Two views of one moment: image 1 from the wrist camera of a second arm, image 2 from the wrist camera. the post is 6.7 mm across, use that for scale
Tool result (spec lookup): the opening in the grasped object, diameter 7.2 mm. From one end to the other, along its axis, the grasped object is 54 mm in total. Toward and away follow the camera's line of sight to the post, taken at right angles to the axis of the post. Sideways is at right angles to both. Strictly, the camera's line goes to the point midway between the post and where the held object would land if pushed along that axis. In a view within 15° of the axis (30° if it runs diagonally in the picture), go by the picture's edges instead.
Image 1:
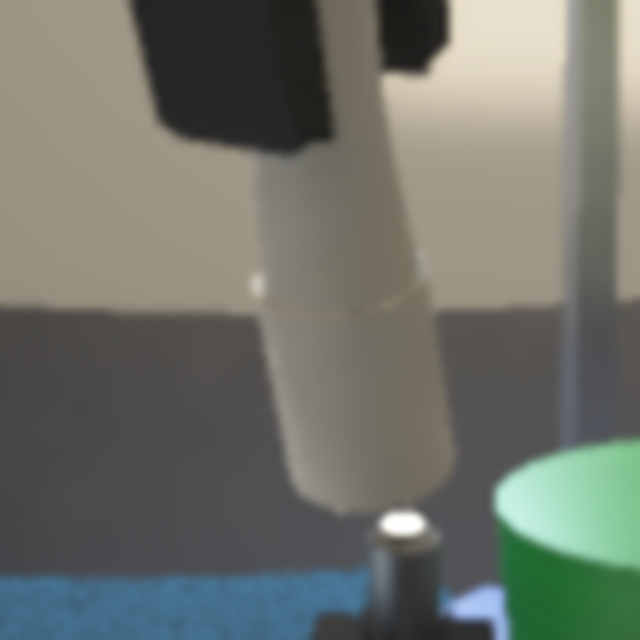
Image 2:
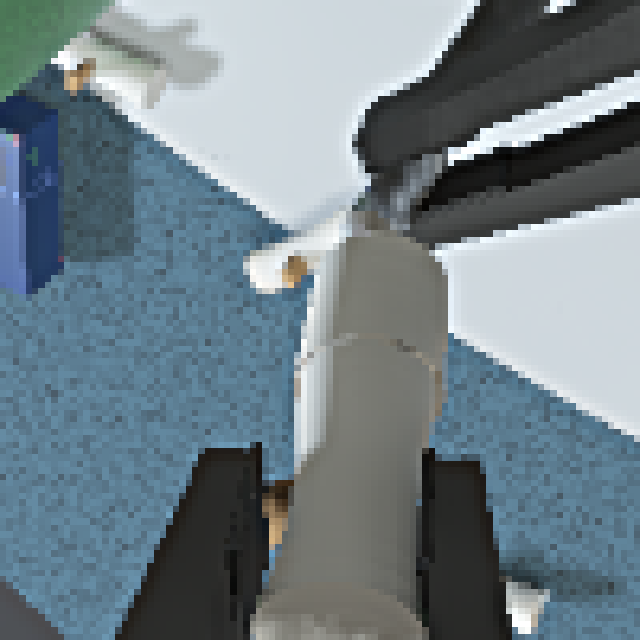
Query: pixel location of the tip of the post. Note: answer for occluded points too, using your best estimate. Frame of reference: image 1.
(403, 523)

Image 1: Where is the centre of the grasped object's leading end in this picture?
(373, 466)

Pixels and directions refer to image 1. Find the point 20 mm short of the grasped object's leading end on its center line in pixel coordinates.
(340, 273)

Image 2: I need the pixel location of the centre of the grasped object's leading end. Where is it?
(382, 284)

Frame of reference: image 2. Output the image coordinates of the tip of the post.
(363, 241)

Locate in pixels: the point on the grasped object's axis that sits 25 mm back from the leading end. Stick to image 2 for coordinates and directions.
(365, 424)

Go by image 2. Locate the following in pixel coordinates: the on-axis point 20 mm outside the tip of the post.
(299, 337)

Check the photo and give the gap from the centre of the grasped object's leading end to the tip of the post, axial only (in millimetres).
7.7

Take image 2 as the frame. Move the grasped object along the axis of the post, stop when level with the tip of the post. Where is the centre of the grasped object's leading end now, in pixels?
(403, 248)

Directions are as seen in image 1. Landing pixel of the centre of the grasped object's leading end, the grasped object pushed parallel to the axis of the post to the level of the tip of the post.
(375, 541)

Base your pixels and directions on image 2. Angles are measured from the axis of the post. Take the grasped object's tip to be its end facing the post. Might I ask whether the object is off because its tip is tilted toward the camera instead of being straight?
No

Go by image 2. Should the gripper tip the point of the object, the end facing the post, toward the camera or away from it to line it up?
Toward the camera

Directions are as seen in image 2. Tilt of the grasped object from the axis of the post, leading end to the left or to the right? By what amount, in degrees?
13 degrees left

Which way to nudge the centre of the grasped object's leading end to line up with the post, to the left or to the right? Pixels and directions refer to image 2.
left

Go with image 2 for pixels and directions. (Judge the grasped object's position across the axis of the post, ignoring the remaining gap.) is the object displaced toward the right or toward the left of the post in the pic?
toward the right

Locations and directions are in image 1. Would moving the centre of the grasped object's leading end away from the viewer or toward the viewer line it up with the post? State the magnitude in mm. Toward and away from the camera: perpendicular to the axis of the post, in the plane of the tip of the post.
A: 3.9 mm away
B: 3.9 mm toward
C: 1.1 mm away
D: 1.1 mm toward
A

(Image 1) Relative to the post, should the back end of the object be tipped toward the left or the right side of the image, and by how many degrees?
Toward the right side, 7 degrees

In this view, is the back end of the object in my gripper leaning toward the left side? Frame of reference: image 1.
Yes
